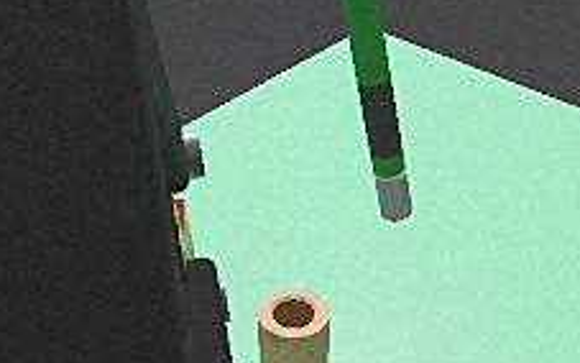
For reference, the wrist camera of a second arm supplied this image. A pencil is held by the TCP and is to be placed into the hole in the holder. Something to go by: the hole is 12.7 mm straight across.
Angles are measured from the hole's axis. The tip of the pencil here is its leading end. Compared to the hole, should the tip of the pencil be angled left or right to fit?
Left.

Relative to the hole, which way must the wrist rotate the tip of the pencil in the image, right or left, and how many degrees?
Left, 12.3 degrees

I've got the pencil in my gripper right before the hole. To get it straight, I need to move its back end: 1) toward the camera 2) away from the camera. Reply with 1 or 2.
1

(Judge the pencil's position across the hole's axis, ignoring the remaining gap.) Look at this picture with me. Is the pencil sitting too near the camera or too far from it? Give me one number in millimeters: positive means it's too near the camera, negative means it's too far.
-15.9 mm

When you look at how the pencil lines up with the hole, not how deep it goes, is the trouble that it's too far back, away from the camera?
Yes

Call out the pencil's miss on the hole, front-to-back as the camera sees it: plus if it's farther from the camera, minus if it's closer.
+15.9 mm

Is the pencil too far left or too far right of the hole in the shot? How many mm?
Right, 28.8 mm

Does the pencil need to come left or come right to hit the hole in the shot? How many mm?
Left, 28.8 mm
